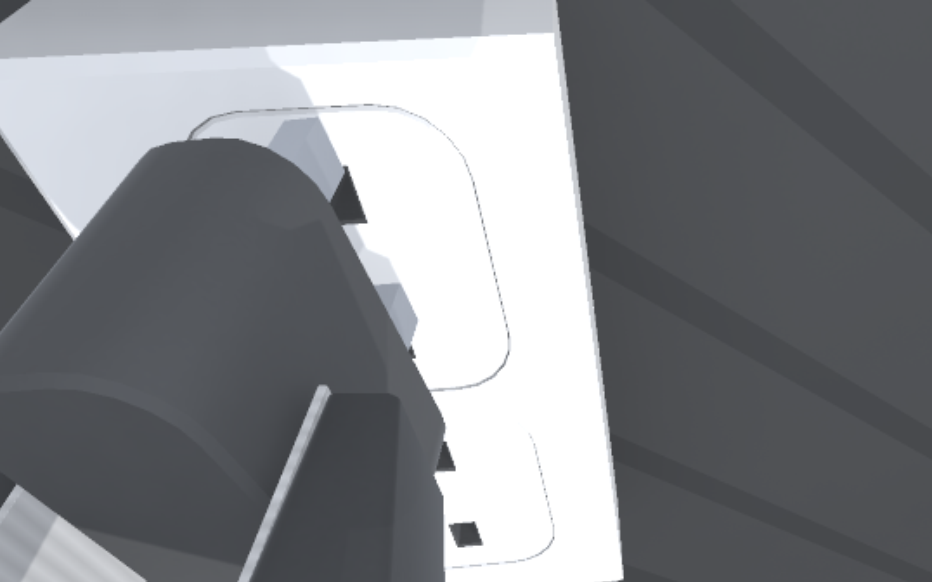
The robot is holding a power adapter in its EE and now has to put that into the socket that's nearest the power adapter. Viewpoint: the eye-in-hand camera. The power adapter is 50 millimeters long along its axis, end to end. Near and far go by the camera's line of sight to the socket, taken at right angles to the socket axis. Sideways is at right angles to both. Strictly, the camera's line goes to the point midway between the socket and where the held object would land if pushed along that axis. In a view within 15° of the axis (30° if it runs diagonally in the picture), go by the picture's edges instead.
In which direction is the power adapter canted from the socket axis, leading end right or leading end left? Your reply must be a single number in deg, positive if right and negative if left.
4

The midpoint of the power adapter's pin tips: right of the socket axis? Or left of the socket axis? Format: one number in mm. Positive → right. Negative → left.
-2.1

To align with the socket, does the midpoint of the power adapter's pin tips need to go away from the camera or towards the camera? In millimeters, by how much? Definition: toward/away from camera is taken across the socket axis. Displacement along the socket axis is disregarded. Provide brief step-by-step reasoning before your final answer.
Leading end at [360, 229], socket at [366, 273]
Gap along the axis ≈ 3.6 mm
Pushed straight in, it lands at [364, 215]
Its miss has a component of 53.7 px towards the camera
Scale that way ≈ 6.38 px/mm
Offset = 53.7 / 6.38 = 8.4 mm
=> 8.4 mm away

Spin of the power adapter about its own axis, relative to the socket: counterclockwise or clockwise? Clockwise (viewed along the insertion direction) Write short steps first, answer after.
Across its leading end, its midline runs from [345, 231] to [375, 228]
Matched to the socket, that would run from [344, 229] to [376, 229]
So it's rolled about 6° counterclockwise
=> Counterclockwise

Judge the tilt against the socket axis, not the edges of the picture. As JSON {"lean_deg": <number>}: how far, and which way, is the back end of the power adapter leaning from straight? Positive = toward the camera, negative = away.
{"lean_deg": -7}

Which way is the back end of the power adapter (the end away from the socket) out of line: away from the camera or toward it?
Away from the camera

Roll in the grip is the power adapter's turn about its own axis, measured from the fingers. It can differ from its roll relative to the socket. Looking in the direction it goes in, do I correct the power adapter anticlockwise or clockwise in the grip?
clockwise
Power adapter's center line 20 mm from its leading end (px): [314, 335]
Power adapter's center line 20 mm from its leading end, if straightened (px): [331, 324]
